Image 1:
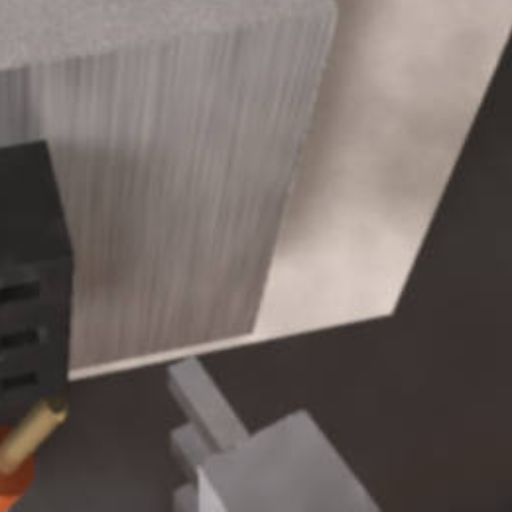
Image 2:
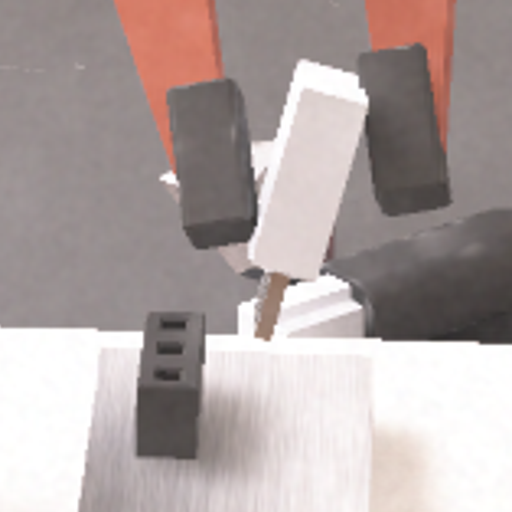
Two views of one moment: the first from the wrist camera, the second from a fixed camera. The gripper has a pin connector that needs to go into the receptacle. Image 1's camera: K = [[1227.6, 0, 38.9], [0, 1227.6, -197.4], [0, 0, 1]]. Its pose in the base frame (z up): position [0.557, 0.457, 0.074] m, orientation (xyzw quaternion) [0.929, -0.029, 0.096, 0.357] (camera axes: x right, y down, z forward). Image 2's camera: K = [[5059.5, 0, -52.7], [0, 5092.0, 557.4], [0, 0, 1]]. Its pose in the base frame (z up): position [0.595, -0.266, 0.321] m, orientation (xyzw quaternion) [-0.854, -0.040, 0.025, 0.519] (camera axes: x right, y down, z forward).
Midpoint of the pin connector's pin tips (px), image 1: (183, 435)
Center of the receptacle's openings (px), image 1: (21, 343)
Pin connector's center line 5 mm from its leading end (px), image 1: (216, 486)
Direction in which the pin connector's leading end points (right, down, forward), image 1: [-0.43, -0.40, 0.81]
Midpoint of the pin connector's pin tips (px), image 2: (261, 327)
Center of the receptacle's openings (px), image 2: (171, 348)
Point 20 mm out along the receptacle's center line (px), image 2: (174, 212)
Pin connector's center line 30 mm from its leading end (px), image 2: (324, 111)
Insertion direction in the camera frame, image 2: [0.00, 0.89, 0.46]
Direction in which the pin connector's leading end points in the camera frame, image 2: [-0.26, 0.94, 0.23]
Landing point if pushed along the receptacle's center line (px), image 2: (260, 374)
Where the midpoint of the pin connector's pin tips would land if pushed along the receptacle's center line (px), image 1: (160, 353)
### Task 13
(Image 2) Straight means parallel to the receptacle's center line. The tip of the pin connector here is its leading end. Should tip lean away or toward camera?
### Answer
away
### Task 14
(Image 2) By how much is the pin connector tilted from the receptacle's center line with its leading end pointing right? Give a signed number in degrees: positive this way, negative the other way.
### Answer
-15
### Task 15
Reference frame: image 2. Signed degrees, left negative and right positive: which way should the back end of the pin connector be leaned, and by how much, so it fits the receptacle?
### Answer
-15°
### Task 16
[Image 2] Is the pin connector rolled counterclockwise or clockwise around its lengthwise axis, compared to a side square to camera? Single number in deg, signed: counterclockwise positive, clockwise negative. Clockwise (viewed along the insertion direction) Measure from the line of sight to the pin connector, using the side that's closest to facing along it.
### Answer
+3
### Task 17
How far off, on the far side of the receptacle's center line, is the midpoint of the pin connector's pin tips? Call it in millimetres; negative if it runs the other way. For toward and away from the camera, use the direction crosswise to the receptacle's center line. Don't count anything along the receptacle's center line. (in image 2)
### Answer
-7.6
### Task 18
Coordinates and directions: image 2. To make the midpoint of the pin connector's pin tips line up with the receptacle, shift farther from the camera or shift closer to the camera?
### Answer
Farther
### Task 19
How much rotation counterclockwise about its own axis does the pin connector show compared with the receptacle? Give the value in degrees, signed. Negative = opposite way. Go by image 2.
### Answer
0
